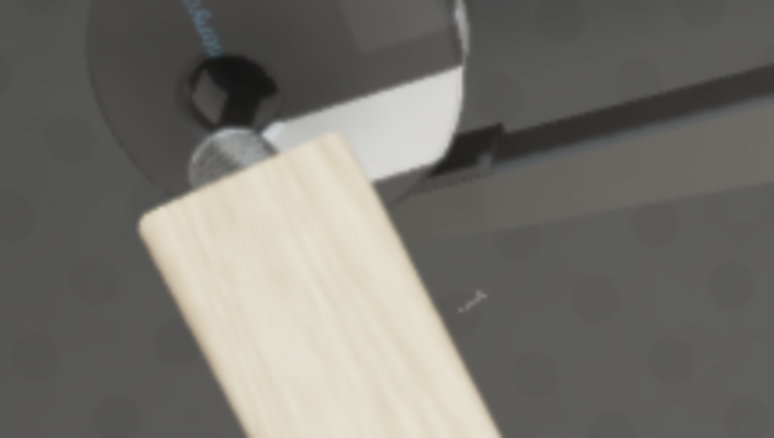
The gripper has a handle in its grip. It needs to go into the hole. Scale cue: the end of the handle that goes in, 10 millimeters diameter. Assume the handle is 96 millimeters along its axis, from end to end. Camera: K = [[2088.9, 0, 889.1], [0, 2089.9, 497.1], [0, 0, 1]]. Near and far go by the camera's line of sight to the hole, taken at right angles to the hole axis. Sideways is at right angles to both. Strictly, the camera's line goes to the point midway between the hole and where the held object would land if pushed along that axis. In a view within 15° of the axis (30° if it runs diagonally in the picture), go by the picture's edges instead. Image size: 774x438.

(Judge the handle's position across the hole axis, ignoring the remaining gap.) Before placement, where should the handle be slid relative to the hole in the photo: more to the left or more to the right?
It should be slid more to the left.

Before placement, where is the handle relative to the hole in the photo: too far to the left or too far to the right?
It's too far to the right.

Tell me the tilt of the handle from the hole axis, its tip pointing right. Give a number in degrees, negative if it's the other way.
-19

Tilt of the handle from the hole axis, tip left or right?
left

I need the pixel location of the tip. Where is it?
(235, 169)

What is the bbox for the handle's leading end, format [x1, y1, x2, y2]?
[189, 127, 281, 209]

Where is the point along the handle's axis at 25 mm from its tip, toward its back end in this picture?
(291, 277)

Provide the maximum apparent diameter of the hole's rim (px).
97 px

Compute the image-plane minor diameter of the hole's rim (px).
84 px

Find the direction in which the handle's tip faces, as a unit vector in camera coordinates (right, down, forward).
[-0.45, -0.54, 0.72]

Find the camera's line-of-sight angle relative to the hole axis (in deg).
22°

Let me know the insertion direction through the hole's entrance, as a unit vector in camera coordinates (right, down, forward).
[-0.13, -0.52, 0.84]

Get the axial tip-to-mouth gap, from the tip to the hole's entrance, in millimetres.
20.5 mm

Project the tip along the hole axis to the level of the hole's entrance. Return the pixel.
(259, 100)
